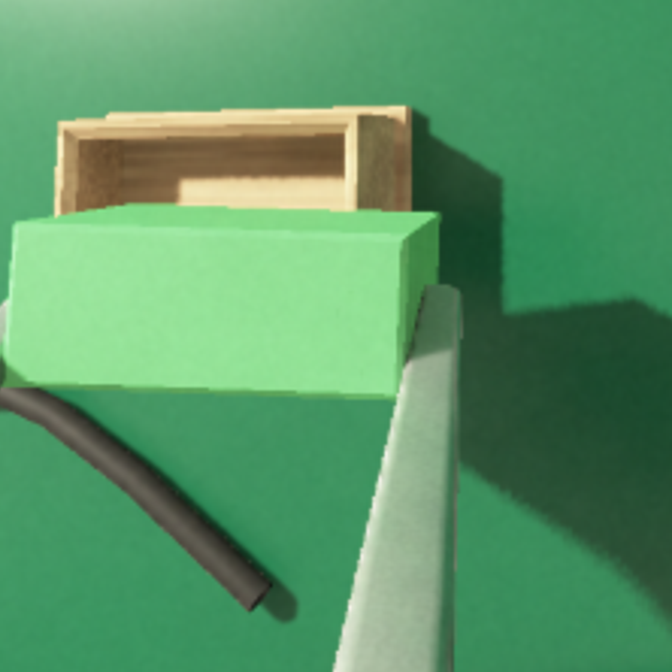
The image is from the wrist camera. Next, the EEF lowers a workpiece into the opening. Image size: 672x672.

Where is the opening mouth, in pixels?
(199, 204)
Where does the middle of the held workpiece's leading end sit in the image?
(284, 270)
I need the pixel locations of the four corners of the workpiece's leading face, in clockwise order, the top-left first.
(140, 209), (434, 217), (430, 333), (132, 324)
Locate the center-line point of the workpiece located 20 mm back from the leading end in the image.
(253, 286)
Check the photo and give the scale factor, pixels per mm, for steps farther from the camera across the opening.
4.7
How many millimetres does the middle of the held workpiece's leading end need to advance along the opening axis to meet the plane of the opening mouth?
11 mm
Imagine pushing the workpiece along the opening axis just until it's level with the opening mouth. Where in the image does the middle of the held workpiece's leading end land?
(313, 264)
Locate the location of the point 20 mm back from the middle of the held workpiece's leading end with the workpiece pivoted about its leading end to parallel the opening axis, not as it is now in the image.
(223, 283)
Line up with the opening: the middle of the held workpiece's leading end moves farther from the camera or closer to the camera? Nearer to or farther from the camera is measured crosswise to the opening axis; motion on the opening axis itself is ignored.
farther
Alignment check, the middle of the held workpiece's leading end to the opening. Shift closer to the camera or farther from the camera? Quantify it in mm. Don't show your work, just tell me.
22 mm farther
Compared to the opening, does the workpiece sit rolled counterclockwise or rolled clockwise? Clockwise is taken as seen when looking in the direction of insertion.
clockwise
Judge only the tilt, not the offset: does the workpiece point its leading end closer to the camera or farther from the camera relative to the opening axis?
farther
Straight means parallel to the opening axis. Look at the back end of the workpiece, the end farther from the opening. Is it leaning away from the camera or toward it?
Toward it
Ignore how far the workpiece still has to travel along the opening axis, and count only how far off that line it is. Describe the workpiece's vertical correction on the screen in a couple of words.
Move it up
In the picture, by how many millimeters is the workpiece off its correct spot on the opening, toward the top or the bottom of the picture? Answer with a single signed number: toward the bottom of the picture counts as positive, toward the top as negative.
+14 mm
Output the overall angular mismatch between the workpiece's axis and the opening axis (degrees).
13.8
